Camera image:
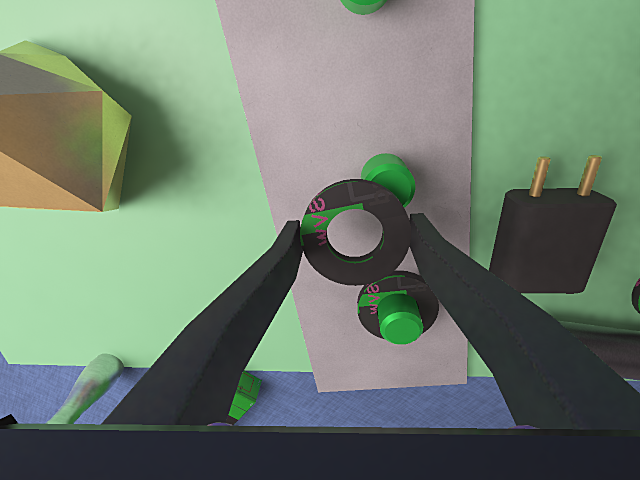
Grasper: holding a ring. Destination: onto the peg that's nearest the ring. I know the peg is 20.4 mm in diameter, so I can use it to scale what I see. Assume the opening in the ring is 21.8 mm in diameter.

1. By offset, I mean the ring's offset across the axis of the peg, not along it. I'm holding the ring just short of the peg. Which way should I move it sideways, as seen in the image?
Right.
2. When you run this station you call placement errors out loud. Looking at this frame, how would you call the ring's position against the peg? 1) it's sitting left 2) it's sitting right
1
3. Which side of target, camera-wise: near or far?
Far.
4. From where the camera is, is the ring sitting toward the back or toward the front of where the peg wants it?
back
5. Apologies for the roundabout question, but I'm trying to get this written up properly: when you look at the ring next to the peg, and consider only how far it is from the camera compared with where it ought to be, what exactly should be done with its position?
Move it closer to the camera
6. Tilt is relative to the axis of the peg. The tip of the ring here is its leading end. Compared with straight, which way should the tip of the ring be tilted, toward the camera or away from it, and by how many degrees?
Toward the camera, 5°
